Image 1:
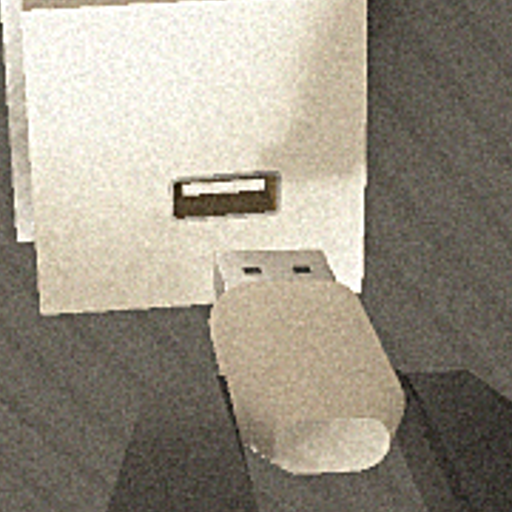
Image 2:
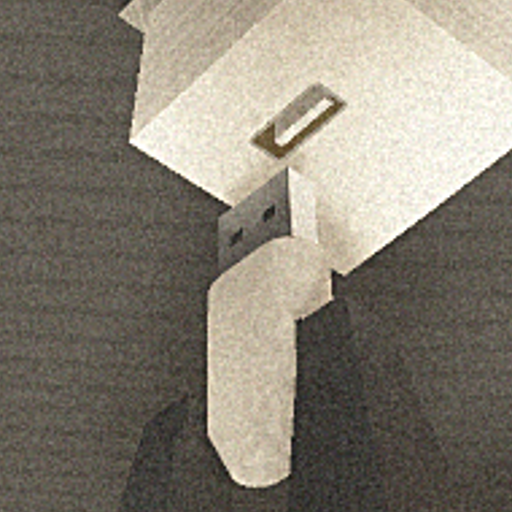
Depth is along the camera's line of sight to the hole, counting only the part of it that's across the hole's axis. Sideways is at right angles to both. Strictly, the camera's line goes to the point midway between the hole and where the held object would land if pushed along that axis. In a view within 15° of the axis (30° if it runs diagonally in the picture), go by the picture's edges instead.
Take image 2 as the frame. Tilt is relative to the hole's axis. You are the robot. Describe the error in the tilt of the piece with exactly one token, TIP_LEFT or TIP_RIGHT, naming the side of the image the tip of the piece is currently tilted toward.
TIP_LEFT
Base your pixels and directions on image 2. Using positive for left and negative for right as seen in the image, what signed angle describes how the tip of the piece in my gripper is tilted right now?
2°
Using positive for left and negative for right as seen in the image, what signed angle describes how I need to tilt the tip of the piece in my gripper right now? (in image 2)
-2°
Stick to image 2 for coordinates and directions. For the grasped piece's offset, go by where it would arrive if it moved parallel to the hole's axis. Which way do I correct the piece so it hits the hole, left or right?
right
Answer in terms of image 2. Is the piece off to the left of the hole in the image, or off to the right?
It's off to the left.
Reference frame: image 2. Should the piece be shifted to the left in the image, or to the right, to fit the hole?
It should be shifted to the right.
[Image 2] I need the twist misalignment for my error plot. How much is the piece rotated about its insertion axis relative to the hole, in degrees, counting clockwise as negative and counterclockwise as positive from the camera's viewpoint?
-3°
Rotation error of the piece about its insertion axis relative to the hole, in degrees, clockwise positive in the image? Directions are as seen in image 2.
+3
